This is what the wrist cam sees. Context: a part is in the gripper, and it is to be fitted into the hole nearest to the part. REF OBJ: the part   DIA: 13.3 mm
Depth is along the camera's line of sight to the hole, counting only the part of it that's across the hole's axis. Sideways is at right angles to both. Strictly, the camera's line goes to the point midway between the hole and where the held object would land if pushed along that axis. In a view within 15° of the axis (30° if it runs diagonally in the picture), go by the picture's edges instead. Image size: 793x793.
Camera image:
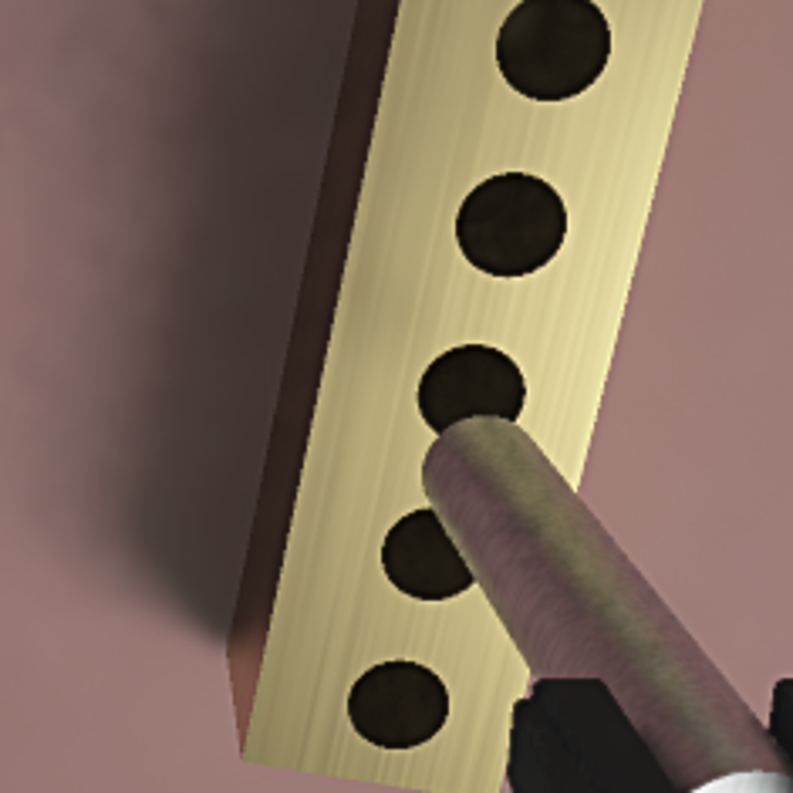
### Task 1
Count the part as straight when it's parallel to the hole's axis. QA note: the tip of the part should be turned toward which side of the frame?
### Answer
Right

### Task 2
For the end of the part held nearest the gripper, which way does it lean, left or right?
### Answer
right

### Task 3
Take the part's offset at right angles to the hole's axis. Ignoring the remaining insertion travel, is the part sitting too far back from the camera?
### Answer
No.

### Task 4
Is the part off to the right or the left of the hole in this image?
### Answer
The left
